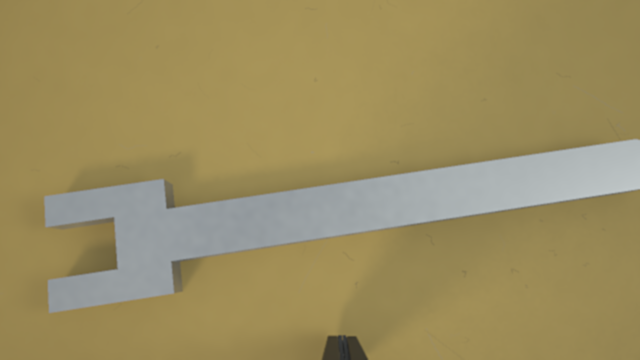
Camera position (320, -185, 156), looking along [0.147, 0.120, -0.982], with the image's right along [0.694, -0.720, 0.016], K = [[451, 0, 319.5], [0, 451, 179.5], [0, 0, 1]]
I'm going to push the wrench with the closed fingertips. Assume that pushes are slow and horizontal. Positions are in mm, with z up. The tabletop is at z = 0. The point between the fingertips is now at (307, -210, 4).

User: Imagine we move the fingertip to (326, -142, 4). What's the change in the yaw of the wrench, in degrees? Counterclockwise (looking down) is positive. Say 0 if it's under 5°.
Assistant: -17

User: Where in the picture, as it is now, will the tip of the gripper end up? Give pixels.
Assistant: (234, 167)

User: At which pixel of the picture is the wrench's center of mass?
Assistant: (330, 212)
